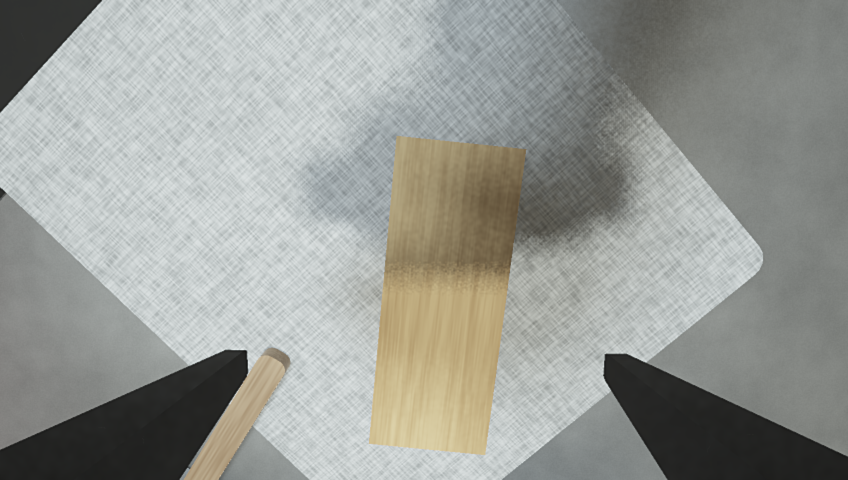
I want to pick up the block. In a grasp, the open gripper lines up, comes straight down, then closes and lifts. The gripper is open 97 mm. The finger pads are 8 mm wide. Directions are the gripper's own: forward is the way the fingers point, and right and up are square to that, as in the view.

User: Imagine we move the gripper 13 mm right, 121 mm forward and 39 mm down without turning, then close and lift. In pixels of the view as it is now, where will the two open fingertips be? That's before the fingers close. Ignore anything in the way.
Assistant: [358, 337] and [541, 338]

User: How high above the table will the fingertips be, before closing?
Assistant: 38 mm

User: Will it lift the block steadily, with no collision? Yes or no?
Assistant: Yes

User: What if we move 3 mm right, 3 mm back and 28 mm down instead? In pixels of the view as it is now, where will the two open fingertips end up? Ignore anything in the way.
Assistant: [260, 461] and [611, 465]

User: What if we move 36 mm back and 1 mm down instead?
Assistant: [183, 441] and [667, 446]

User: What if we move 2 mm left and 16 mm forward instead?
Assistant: [261, 339] and [579, 342]
